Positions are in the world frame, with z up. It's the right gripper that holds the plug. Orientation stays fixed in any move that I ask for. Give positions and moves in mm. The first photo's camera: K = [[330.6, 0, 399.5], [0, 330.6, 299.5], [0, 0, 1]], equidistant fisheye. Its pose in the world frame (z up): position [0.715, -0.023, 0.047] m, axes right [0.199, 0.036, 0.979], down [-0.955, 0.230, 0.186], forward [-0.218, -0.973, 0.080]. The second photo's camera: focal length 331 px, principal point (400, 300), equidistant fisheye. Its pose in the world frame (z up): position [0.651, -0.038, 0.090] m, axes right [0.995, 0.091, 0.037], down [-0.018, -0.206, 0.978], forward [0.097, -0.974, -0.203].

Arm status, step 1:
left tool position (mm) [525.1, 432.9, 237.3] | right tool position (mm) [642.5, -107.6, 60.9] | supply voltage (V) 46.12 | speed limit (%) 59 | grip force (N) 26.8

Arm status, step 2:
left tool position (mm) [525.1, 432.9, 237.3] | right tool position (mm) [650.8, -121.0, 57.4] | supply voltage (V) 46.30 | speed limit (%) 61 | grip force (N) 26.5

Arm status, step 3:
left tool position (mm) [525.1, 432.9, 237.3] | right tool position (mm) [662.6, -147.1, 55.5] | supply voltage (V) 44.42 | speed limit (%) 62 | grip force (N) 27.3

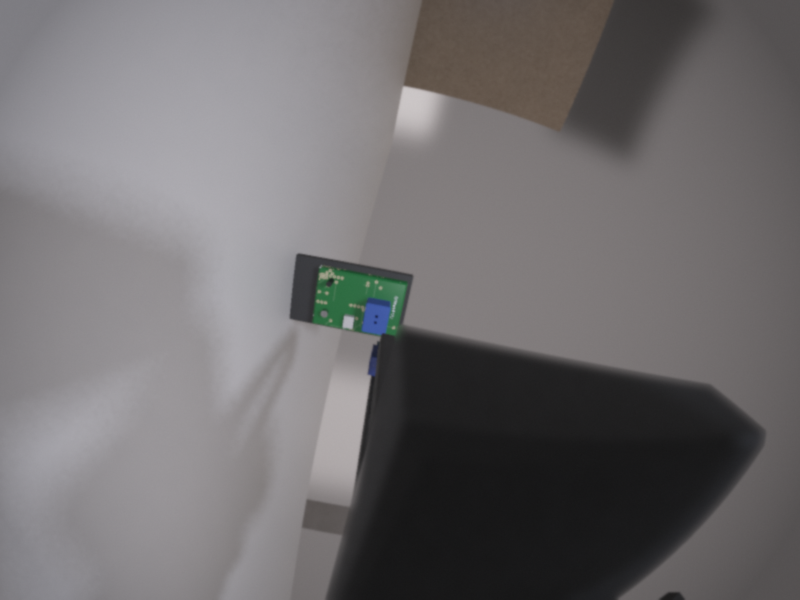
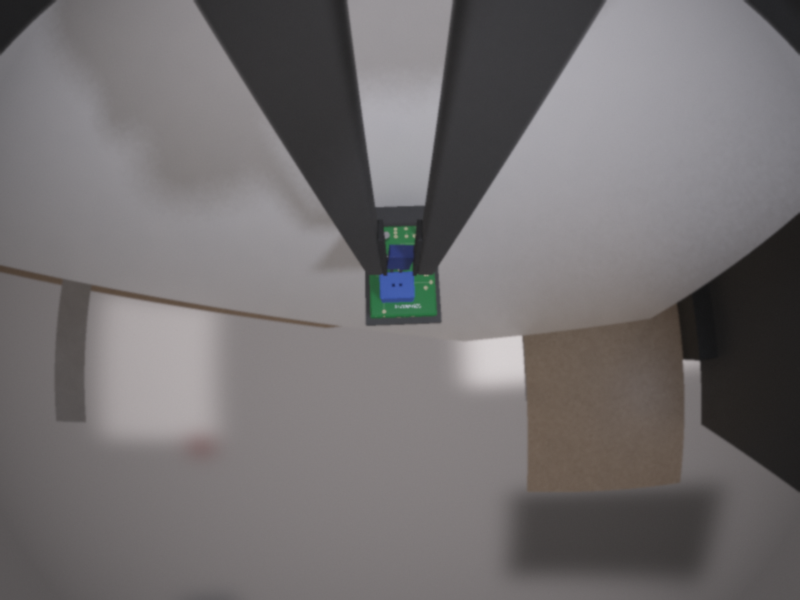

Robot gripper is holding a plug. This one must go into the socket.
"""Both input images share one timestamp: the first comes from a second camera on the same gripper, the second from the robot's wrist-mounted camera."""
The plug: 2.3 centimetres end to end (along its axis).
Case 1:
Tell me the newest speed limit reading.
62%
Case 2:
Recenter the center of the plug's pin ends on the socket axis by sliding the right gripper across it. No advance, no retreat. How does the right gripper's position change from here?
[0.2, 0.0, -2.2]
